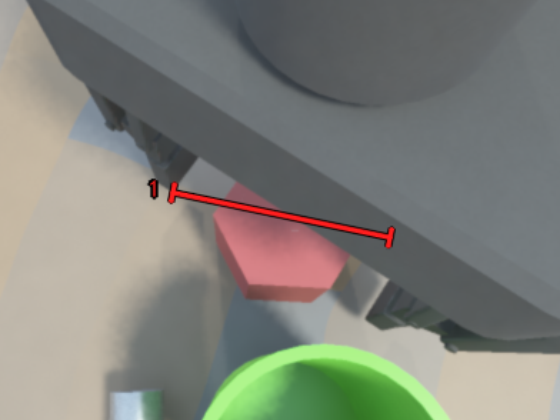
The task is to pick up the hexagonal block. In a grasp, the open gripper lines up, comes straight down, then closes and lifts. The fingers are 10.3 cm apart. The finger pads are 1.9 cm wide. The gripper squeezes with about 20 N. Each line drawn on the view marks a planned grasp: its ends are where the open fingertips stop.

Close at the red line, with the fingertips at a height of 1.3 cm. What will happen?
It's held firmly, and lifts cleanly.
